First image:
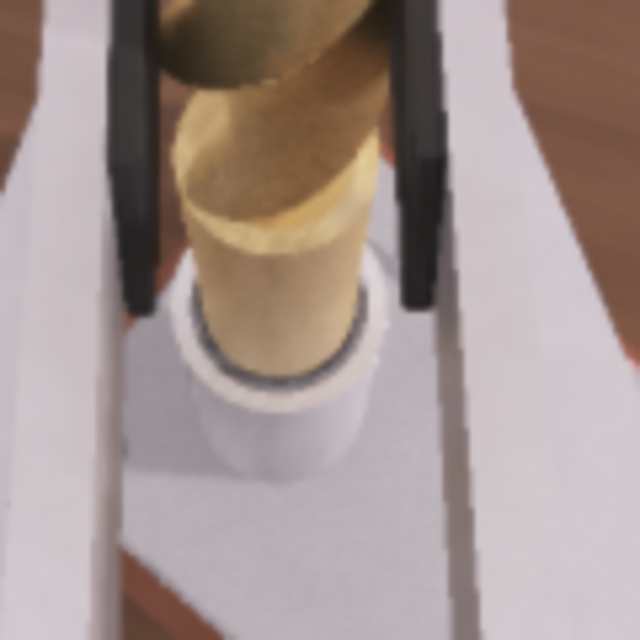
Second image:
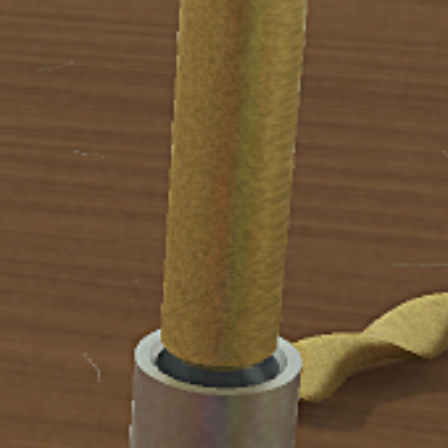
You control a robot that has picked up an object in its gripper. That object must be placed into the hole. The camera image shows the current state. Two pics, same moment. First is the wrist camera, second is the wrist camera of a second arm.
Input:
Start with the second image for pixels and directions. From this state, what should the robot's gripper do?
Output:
It's lined up and straight, so slide it straight in.

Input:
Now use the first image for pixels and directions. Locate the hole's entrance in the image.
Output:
[279, 304]

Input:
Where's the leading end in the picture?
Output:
[279, 303]

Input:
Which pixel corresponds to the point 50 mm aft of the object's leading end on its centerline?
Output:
[276, 168]

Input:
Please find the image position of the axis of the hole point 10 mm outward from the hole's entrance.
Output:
[278, 283]

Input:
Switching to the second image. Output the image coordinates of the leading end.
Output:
[218, 351]

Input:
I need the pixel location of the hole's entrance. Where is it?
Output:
[217, 357]

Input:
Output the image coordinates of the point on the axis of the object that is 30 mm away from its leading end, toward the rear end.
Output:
[238, 69]

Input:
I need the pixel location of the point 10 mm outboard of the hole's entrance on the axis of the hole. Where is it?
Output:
[224, 267]

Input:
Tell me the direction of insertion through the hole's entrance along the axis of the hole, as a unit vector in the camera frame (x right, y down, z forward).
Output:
[0.02, 0.88, 0.47]

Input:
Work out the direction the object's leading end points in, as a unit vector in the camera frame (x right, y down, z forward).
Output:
[0.02, 0.88, 0.47]

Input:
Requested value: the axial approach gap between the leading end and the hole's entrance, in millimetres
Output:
1 mm

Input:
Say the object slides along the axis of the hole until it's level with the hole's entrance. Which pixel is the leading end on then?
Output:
[217, 357]

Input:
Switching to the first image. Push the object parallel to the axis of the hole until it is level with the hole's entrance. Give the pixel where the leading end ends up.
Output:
[279, 304]
